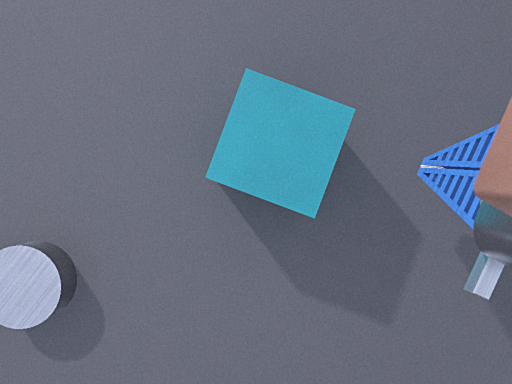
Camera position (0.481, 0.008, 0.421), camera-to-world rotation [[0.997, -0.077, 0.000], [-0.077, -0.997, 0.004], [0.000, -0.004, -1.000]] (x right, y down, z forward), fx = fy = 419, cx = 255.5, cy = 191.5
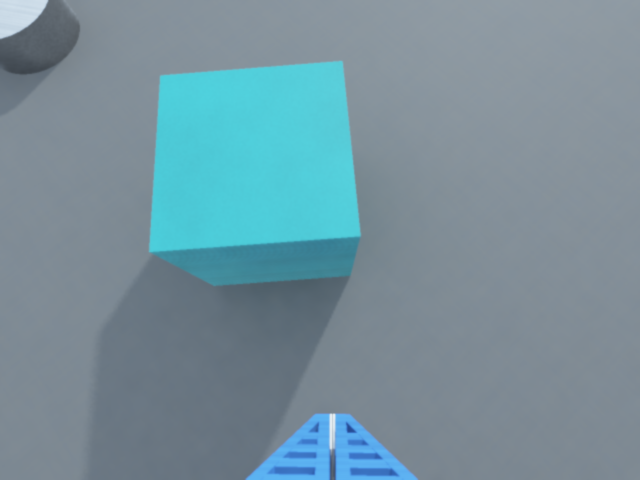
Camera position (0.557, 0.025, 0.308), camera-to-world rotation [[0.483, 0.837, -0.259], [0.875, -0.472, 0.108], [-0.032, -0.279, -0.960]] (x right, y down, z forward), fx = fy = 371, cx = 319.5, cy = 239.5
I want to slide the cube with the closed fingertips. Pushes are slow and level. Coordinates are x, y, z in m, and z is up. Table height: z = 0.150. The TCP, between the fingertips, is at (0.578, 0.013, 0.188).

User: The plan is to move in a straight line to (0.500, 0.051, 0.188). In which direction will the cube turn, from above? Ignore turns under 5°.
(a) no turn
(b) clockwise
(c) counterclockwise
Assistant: c
